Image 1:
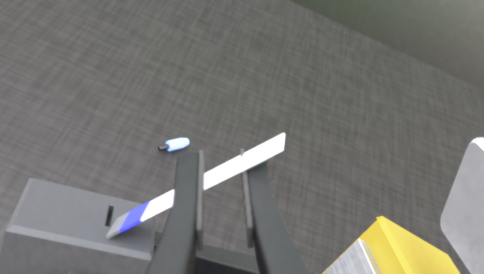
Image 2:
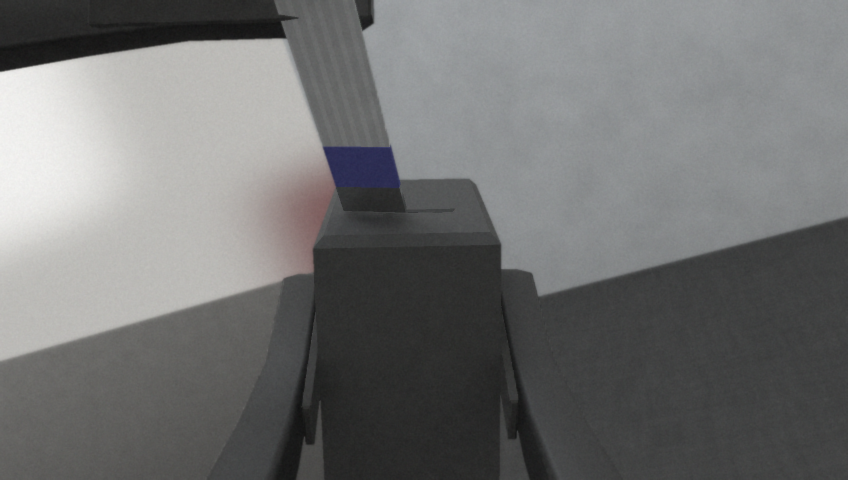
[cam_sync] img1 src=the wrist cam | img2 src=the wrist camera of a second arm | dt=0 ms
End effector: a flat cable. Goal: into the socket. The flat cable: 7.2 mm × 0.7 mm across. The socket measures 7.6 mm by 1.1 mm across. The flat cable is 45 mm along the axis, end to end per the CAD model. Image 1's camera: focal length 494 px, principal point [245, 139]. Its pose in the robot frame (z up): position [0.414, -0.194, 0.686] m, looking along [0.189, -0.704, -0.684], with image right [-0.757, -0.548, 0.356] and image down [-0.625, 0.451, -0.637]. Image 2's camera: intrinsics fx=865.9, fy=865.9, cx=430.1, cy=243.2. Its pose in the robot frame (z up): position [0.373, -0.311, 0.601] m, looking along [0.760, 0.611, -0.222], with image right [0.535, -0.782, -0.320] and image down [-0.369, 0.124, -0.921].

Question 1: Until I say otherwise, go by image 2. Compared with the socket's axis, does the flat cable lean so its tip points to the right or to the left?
Right

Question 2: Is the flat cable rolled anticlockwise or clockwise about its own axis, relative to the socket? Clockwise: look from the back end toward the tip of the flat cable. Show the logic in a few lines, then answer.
Across its tip, its midline runs from [344, 208] to [406, 210]
Matched to the socket, that would run from [343, 214] to [406, 204]
So it's rolled about 14° clockwise
So: Clockwise

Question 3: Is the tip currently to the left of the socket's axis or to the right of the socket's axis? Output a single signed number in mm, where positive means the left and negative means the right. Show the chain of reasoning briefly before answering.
Tip at [375, 209], socket at [419, 211]
Gap along the axis ≈ 0.5 mm
Pushed straight in, it lands at [375, 213]
Its miss has a component of 44.5 px to the left
Scale that way ≈ 8.86 px/mm
Offset = 44.5 / 8.86 = 5.0 mm
So: 5.0

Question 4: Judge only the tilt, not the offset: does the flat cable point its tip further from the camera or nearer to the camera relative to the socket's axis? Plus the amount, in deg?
35 degrees further

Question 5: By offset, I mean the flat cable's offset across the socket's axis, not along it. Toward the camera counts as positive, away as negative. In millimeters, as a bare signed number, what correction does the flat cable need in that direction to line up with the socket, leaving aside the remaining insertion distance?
-0.9

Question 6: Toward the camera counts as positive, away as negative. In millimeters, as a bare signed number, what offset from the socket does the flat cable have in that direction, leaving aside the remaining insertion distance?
0.9

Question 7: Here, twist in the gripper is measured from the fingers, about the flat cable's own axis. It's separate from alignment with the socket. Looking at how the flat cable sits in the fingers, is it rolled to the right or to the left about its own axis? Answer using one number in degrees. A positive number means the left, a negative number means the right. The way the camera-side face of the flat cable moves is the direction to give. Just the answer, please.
19

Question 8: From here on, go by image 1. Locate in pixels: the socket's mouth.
[110, 214]

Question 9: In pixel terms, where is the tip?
[112, 228]

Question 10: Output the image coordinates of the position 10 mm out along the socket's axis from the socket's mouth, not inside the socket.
[121, 181]

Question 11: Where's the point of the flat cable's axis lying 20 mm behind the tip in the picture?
[182, 192]

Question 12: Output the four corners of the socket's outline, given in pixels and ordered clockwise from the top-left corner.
[109, 204], [114, 205], [110, 226], [105, 225]

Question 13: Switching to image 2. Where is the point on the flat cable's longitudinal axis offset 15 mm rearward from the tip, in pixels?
[345, 109]

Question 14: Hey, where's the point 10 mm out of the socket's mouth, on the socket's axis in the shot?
[418, 122]

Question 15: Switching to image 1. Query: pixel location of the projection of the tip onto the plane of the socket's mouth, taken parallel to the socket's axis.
[111, 229]

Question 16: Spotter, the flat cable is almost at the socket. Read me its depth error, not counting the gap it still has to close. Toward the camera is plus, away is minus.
+4.9 mm

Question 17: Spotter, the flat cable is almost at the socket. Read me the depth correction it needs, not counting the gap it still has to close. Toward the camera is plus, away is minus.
-4.9 mm
